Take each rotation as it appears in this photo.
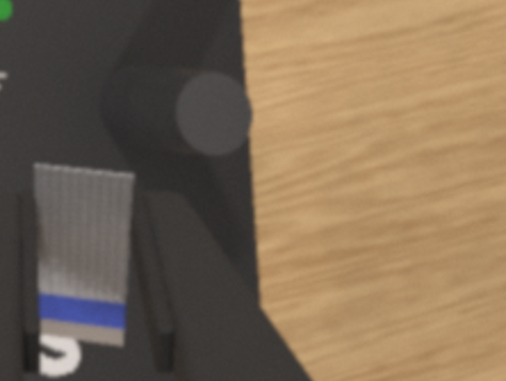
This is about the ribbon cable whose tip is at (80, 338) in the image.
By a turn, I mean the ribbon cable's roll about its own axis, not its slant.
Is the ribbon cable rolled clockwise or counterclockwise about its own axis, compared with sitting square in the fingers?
Clockwise
